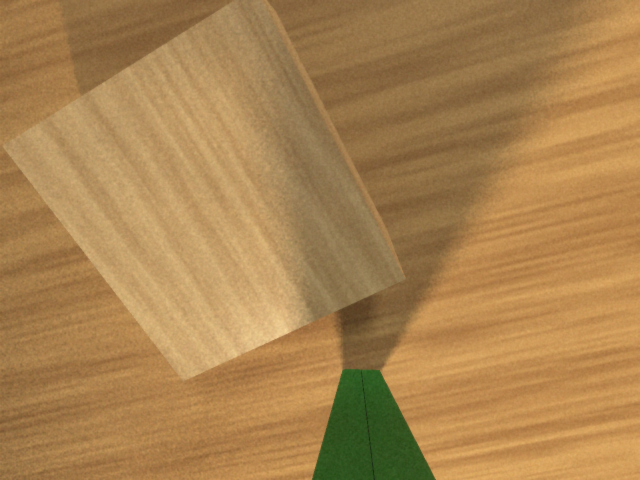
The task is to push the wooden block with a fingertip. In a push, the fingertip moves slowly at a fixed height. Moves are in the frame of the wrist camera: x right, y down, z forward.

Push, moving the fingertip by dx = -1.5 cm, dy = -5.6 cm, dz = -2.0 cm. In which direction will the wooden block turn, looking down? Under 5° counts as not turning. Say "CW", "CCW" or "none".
CCW

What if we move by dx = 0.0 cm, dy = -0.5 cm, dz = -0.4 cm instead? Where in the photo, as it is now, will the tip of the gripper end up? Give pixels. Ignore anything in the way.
(361, 369)

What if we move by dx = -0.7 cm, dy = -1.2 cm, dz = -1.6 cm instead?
(336, 352)

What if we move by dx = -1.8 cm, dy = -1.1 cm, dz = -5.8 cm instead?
(268, 437)

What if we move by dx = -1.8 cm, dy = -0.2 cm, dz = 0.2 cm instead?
(293, 374)
